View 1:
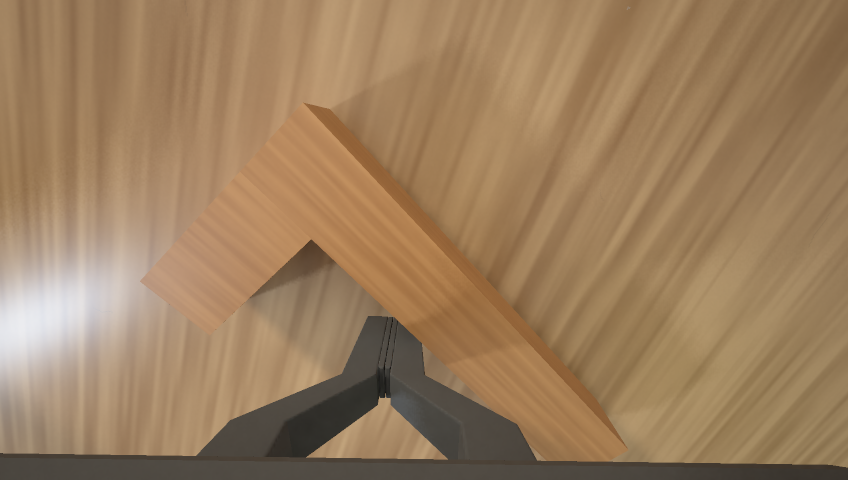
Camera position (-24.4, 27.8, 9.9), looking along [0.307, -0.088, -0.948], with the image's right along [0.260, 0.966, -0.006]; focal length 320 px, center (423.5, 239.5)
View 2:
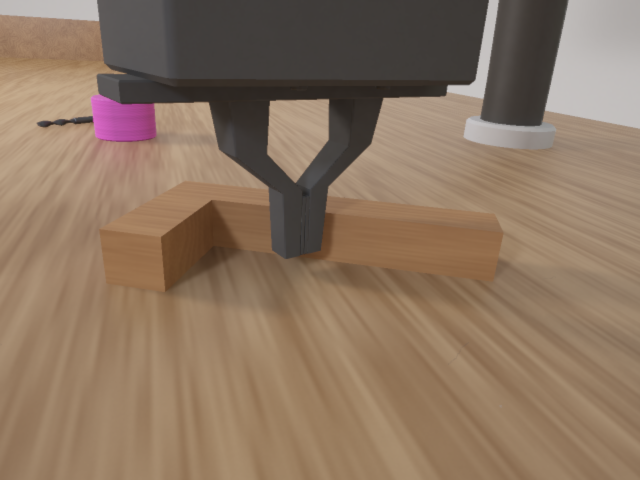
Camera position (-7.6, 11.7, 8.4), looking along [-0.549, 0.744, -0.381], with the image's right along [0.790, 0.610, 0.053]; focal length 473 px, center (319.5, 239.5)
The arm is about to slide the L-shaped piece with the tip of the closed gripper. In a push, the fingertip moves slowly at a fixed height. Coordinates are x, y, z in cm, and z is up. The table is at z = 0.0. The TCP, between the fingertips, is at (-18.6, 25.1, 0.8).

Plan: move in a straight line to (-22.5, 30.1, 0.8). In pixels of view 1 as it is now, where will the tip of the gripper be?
(522, 178)

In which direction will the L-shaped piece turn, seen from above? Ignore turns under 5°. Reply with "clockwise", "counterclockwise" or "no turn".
counterclockwise

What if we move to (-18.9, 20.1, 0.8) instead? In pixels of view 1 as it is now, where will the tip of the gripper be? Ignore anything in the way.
(252, 355)

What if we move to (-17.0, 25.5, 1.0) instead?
(417, 370)
